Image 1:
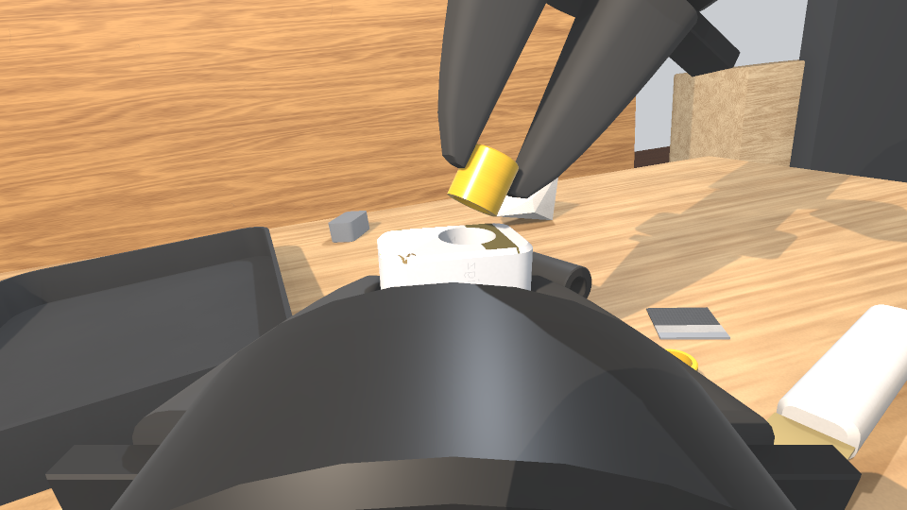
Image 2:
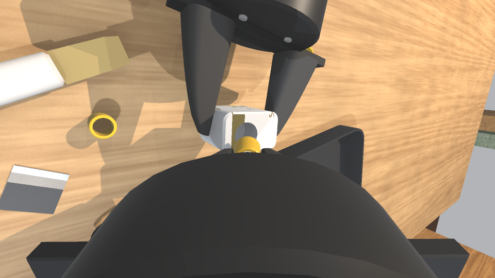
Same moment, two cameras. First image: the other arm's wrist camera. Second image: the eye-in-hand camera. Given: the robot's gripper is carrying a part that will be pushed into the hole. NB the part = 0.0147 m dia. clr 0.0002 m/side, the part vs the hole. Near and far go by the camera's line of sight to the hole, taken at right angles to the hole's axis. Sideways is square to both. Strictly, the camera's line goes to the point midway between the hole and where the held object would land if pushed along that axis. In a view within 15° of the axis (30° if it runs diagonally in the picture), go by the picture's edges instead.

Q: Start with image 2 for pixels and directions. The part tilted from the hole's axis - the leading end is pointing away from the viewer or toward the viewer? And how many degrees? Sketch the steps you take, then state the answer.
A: Leading end at (247, 148)
10 mm back along its center line: (247, 157)
If it were straight, that would be at (257, 153)
The difference has a component of 5.7 px toward the viewer
At about 1.56 px/mm, that's 5.7 / 1.56 = 3.7 mm
Its tail end leans asin(3.7 / 10) = 22° that way, so its leading end points away from the viewer
So: 22 degrees away
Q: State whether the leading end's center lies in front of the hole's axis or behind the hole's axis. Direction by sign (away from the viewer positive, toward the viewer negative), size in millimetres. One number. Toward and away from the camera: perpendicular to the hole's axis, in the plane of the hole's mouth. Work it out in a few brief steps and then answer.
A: Image 2: leading end at (247, 148), hole at (246, 135)
Image 1: leading end at (471, 205), hole at (466, 235)
Let g be the gap along the axis, d the offset away from image 2's camera, and s the offset downward in image 2
s ≈ 6.7 mm
In image 2 it looks 3.1 mm out along the axis: 0.54 g + 0.84 d - 0.04 s = 3.1
In image 1 it looks 8.2 mm out along the axis: 0.95 g + 0.05 d + 0.29 s = 8.2
Solving: g = 6.6 mm, d = -0.2 mm
So: -0.2
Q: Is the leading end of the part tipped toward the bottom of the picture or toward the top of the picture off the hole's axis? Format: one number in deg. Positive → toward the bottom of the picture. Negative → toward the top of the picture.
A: -22
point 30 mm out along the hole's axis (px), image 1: (466, 115)
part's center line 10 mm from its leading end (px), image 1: (487, 171)
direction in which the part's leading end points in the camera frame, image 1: [-0.42, 0.91, 0.01]
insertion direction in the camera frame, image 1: [0.01, 0.94, 0.34]
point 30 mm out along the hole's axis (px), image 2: (278, 147)
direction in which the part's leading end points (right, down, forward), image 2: [0.00, -0.40, 0.91]
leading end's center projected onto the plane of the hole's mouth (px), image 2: (241, 145)
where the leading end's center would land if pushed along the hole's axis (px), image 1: (471, 228)
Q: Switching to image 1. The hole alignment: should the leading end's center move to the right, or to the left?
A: left
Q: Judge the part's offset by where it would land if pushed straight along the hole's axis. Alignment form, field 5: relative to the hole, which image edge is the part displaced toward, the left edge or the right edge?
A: Right edge
